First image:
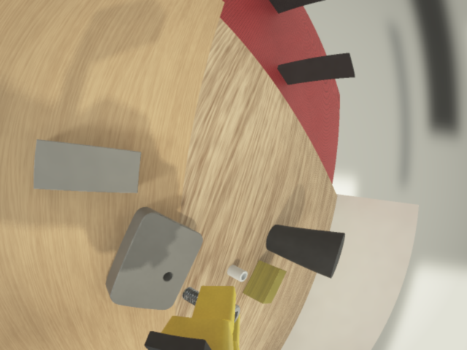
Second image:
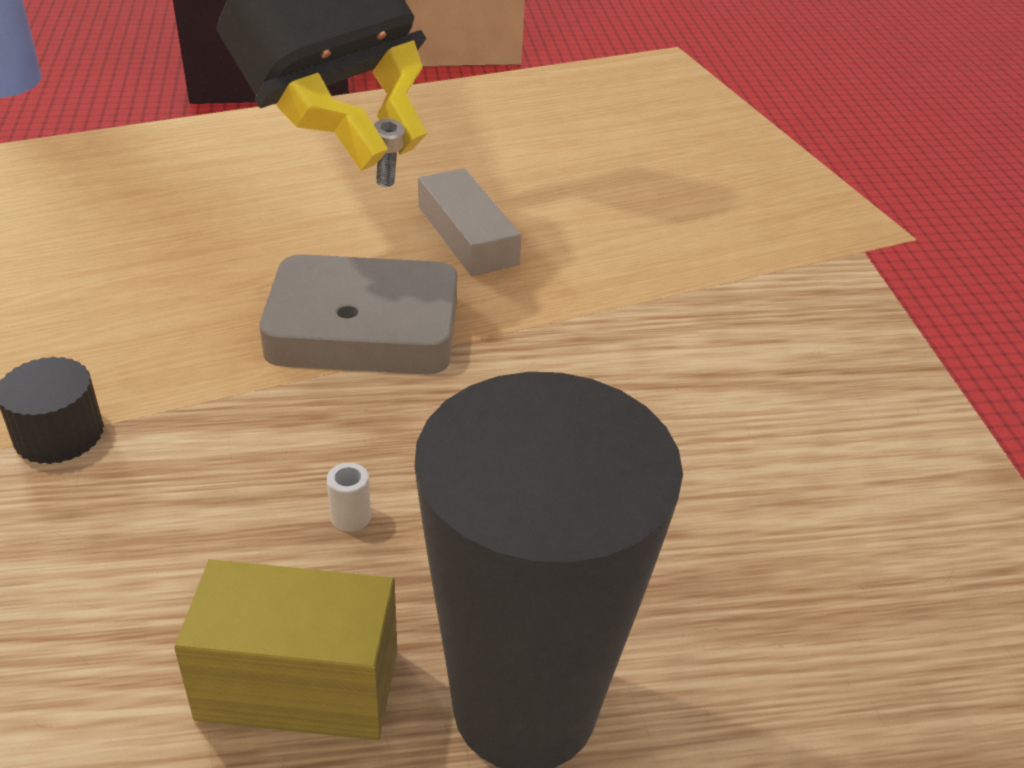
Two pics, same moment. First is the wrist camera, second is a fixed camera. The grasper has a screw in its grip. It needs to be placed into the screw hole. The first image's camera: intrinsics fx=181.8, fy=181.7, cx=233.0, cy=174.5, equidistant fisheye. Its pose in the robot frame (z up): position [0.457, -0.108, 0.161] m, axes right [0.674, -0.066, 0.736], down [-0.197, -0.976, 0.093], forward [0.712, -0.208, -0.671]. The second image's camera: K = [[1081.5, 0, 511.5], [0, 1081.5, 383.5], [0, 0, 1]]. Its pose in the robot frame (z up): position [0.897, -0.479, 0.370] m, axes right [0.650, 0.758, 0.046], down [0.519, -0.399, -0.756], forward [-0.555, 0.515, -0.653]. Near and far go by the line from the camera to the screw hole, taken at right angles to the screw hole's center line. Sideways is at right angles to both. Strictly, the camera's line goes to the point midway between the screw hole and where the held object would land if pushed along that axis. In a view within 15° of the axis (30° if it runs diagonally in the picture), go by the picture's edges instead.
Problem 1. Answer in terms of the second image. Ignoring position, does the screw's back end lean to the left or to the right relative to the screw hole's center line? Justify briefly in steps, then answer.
Leading end at (385, 181)
30 mm back along its center line: (388, 134)
If it were straight, that would be at (383, 128)
The difference has a component of 4.5 px to the right
At about 2.03 px/mm, that's 4.5 / 2.03 = 2.2 mm
Its back end leans asin(2.2 / 30) = 4° that way, so its leading end points to the left
=> Right
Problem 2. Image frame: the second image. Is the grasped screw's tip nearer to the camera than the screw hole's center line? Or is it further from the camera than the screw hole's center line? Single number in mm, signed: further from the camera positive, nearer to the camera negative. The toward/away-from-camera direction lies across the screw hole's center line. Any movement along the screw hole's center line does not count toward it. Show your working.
The second image: leading end at (385, 181), screw hole at (347, 311)
The first image: leading end at (187, 292), screw hole at (168, 277)
Let g be the gap along the axis, d the offset away from the second image's camera, and s the offset to the right in the second image
s ≈ 22.9 mm
In the second image it looks 65.6 mm out along the axis: 0.8 g + 0.6 d - 0.01 s = 65.6
In the first image it looks 15.6 mm out along the axis: 0.69 g - 0.58 d - 0.44 s = 15.6
Solving: g = 61.0 mm, d = 28.3 mm
=> 28.3
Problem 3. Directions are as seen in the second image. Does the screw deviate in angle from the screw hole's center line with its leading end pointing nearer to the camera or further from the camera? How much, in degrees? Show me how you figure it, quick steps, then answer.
If it were straight, the screw would be seen about 60° from end-on
It's seen about 49° from end-on
Its back end leans 60 - 49 = 11° nearer to the camera, so its leading end points further from the camera
=> Further, 11°
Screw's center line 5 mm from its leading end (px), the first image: (192, 296)
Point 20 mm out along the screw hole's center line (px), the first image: (179, 287)
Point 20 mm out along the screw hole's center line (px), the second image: (345, 280)
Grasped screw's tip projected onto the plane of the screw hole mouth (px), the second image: (388, 278)
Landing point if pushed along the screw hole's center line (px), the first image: (148, 254)
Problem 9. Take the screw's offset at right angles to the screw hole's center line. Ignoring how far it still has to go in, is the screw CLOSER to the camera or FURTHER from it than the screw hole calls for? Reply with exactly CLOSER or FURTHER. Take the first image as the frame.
CLOSER
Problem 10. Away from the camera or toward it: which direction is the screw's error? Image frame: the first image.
Toward the camera.
